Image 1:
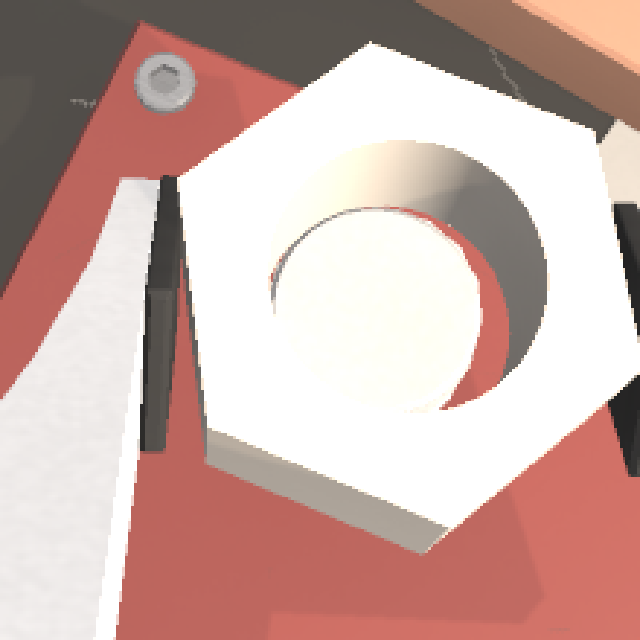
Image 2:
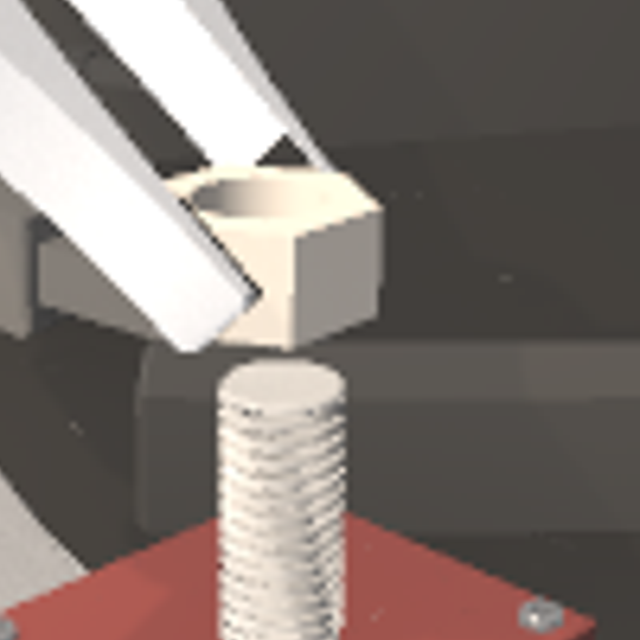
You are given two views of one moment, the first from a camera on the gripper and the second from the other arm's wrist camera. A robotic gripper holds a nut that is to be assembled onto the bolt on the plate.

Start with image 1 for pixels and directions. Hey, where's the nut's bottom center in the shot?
(385, 326)
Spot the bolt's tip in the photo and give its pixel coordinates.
(375, 307)
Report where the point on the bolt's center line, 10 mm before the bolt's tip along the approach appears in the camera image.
(390, 271)
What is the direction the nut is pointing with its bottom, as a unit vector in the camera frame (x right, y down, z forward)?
[-0.07, 0.37, 0.93]
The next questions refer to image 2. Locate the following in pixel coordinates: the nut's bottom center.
(257, 305)
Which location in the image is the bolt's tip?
(283, 382)
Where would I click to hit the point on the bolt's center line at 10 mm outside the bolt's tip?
(283, 306)
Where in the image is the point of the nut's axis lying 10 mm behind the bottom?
(257, 226)
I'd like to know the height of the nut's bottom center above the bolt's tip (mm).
9 mm
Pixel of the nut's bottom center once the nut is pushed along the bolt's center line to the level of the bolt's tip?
(257, 377)
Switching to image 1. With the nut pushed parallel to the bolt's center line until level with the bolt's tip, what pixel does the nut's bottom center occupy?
(371, 356)
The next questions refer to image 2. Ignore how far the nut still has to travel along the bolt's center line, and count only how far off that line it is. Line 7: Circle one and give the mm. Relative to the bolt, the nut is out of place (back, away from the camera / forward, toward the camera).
Back, away from the camera, 2 mm
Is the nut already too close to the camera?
No
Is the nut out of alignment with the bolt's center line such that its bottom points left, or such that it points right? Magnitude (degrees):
0.0°
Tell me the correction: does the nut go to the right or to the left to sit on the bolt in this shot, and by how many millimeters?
To the right, 3 millimeters
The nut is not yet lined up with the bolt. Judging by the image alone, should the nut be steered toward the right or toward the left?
Toward the right
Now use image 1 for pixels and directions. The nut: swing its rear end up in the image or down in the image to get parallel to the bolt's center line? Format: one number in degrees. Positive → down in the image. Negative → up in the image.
0.0
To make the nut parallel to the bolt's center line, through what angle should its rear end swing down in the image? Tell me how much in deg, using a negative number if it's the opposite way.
0.0
